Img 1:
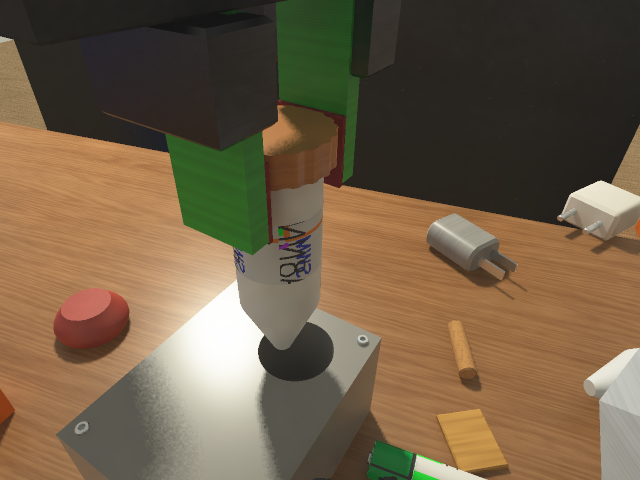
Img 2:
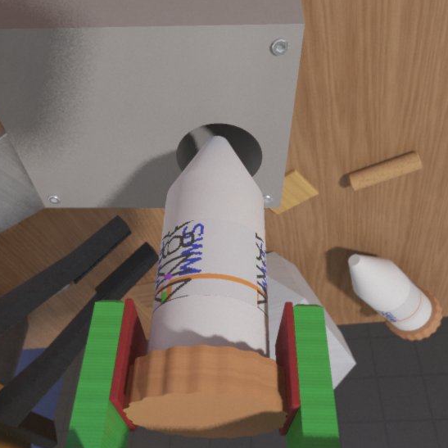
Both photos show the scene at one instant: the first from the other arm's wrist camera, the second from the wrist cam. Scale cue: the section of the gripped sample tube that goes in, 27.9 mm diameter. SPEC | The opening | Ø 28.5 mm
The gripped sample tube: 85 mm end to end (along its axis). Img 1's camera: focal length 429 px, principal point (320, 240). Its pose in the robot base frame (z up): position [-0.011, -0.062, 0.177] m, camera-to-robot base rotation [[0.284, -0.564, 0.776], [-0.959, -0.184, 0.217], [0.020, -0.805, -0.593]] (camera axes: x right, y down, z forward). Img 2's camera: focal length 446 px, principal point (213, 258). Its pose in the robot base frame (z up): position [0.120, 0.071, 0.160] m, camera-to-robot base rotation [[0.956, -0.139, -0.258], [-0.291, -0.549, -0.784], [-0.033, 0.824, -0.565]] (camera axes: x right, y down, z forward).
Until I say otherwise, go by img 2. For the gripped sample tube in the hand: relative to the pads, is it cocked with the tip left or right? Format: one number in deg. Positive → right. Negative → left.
0

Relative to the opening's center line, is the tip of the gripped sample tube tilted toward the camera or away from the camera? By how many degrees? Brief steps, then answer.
Tip at (217, 144)
50 mm back along its center line: (211, 277)
If it were straight, that would be at (211, 277)
The difference has a component of 0.0 px away from the camera
At about 2.07 px/mm, that's 0.0 / 2.07 = 0.0 mm
Its back end leans asin(0.0 / 50) = 0° that way
=> 0°

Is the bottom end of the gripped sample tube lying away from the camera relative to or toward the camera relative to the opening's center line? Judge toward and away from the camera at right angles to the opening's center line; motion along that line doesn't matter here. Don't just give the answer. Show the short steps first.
Img 2: tip at (217, 144), opening at (219, 158)
Img 1: tip at (282, 342), opening at (296, 348)
Let g be the gap along the axis, d the offset away from img 2's camera, and s the offset to the right in img 2
s ≈ -0.8 mm
In img 2 it looks -4.3 mm out along the axis: 0.68 g + 0.73 d = -4.3
In img 1 it looks 2.5 mm out along the axis: 0.63 g - 0.48 d + 0.61 s = 2.5
Solving: g = 0.1 mm, d = -6.0 mm
=> Toward

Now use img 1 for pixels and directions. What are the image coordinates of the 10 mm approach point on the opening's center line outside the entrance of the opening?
(295, 330)

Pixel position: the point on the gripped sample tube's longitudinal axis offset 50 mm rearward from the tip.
(277, 236)

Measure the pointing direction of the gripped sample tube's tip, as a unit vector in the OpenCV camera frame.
[-0.02, 0.81, 0.59]

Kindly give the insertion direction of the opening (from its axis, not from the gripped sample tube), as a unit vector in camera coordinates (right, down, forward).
[-0.02, 0.81, 0.59]

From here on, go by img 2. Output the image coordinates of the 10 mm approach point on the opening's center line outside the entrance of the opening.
(218, 180)

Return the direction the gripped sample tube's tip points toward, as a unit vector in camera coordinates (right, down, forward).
[0.03, -0.82, 0.57]

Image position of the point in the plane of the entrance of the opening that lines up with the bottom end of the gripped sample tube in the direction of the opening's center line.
(217, 144)

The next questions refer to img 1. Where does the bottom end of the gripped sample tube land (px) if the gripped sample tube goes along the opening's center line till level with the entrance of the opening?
(282, 342)

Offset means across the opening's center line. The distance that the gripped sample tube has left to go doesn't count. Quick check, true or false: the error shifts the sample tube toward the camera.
False

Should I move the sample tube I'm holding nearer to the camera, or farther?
I should move it nearer.
